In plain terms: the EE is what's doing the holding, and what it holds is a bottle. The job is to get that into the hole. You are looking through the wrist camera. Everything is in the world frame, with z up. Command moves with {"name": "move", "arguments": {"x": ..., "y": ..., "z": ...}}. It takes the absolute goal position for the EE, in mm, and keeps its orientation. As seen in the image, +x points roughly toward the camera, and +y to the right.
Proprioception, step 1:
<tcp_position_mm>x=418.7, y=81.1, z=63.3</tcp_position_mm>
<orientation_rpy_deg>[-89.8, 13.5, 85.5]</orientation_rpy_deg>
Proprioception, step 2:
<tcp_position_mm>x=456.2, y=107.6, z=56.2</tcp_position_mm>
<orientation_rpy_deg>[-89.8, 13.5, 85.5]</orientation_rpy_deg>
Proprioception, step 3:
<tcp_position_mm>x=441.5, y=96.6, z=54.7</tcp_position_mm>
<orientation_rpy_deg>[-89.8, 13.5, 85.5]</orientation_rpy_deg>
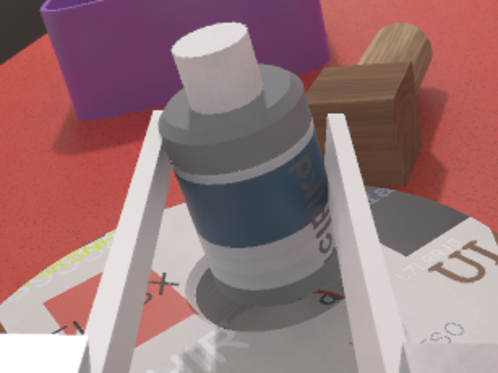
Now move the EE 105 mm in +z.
{"name": "move", "arguments": {"x": 441.5, "y": 96.6, "z": 159.7}}
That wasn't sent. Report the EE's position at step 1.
x=418.7, y=81.1, z=63.3
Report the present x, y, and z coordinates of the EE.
x=441.5, y=96.6, z=54.7
